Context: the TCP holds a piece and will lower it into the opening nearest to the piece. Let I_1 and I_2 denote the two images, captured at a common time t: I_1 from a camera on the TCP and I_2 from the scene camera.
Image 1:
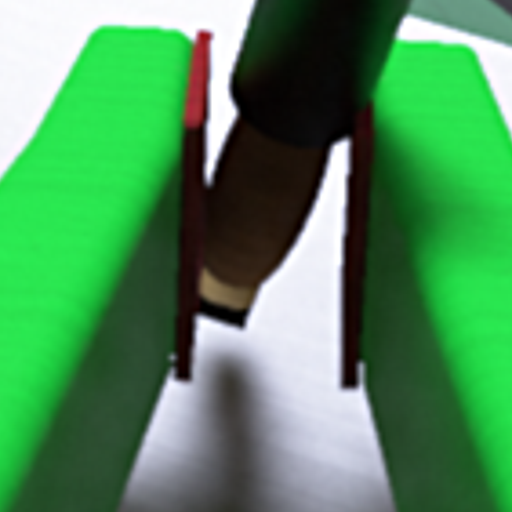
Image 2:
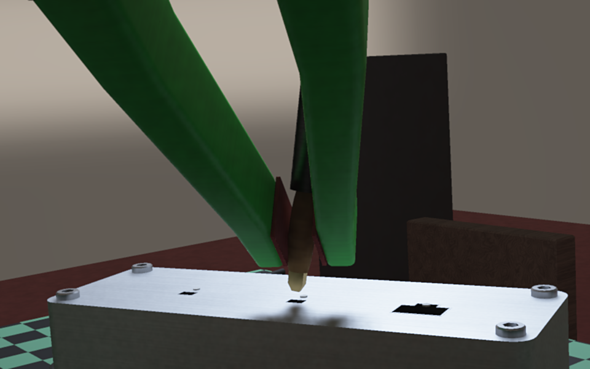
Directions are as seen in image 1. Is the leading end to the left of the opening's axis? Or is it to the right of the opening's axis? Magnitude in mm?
Right, 0.3 mm
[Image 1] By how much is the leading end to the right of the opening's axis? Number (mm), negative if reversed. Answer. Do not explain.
0.3
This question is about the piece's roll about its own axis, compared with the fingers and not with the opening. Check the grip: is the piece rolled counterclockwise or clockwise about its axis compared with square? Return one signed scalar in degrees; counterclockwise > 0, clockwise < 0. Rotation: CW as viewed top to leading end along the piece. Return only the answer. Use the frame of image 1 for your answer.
-12
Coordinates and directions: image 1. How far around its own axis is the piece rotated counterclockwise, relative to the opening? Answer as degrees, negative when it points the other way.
4
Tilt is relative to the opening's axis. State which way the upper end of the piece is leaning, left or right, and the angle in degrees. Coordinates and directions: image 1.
Right, 9 degrees
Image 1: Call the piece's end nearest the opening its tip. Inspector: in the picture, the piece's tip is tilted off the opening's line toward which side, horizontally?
Left
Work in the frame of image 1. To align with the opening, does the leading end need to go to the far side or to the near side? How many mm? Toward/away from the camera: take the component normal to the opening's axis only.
Far side, 1.1 mm
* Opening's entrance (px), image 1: [219, 301]
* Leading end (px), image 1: [224, 296]
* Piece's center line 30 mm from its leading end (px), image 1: [309, 62]
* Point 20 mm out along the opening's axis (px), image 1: [222, 156]
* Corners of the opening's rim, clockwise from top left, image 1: [195, 272], [259, 292], [244, 331], [179, 310]
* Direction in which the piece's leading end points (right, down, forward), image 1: [-0.19, 0.54, 0.82]
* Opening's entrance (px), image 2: [296, 301]
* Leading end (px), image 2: [296, 291]
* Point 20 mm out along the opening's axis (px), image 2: [291, 224]
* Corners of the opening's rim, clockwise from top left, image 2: [285, 302], [290, 299], [306, 300], [301, 303]
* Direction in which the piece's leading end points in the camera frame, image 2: [-0.10, 0.99, 0.13]
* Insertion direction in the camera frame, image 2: [0.06, 0.99, 0.12]
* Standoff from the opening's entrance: 2.9 mm
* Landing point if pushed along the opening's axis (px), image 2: [296, 302]
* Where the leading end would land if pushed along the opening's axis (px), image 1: [224, 315]
